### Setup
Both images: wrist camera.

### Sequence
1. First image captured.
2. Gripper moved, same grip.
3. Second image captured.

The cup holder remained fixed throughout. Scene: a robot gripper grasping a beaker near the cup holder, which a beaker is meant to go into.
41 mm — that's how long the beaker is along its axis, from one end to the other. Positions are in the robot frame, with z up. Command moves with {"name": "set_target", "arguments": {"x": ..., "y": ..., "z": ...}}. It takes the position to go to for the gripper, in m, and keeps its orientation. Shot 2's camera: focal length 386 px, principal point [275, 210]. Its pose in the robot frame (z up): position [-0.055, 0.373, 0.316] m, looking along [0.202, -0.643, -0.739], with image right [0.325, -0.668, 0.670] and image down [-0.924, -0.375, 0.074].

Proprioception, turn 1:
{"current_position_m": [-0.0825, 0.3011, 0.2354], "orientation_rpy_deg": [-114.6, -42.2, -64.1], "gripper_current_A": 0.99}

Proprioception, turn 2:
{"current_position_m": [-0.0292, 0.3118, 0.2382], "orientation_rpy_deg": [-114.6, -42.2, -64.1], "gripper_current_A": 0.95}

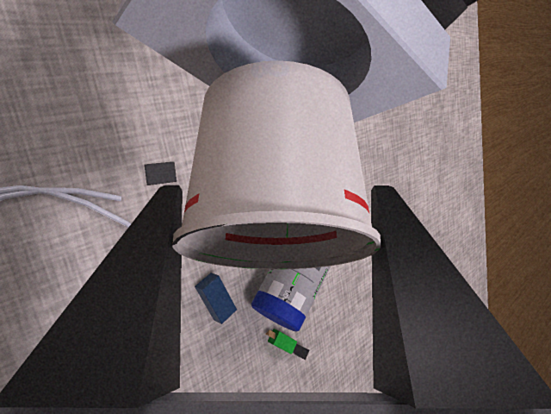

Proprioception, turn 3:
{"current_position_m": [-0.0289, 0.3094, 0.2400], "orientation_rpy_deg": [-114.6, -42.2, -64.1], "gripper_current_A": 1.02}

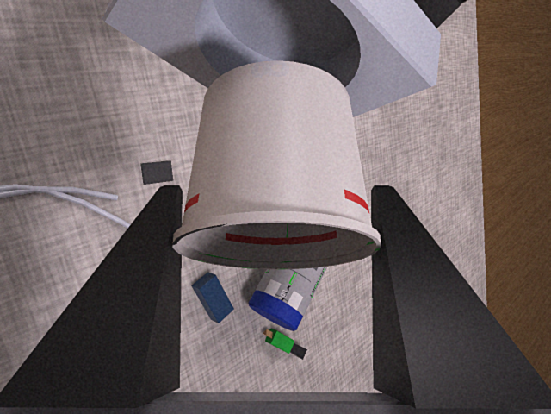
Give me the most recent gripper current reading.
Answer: 1.02 A
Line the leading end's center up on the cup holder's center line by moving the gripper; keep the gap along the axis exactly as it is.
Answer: {"name": "set_target", "arguments": {"x": -0.0283, "y": 0.3175, "z": 0.2436}}
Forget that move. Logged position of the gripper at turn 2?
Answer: [-0.0292, 0.3118, 0.2382]
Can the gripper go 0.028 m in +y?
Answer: {"name": "set_target", "arguments": {"x": -0.0289, "y": 0.3374, "z": 0.2400}}
